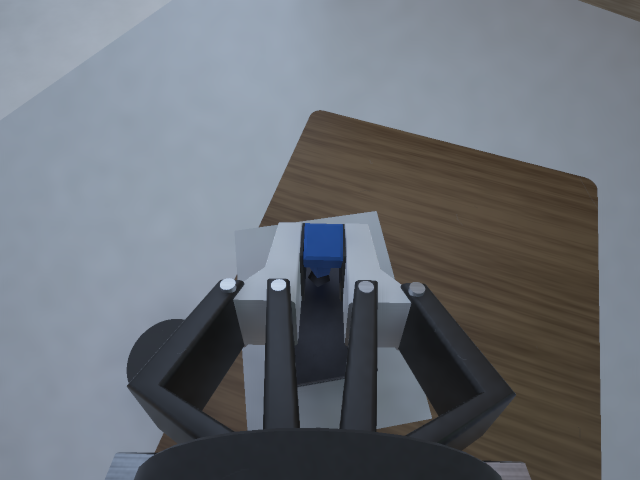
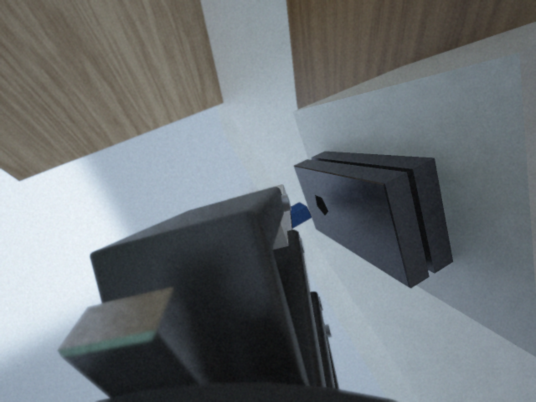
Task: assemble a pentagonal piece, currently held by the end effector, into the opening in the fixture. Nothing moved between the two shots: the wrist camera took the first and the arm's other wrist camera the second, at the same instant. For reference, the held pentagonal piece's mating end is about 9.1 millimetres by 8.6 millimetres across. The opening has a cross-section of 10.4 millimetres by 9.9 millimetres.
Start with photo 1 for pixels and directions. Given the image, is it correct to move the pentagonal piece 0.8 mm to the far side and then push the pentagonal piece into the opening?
Not yet. That move goes the wrong way. Tilt the pentagonal piece's rear end 5 degrees to the far side, pivoting on its tip. Turn it 10 degrees counterclockwise, as seen from its rear end. Shift the pentagonal piece 0.8 mm to the near side. Then guide it straight in.
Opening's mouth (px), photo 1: (319, 275)
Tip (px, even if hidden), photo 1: (320, 268)
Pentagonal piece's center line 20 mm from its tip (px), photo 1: (322, 254)
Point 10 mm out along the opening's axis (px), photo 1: (319, 268)
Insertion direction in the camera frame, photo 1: [-0.01, 0.43, 0.90]
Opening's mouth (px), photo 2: (321, 205)
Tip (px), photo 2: (305, 210)
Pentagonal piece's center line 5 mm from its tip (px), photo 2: (296, 216)
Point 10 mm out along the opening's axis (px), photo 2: (301, 215)
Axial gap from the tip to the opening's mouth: 7.3 mm
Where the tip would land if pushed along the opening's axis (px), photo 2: (320, 203)
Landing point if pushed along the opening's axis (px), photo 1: (320, 274)
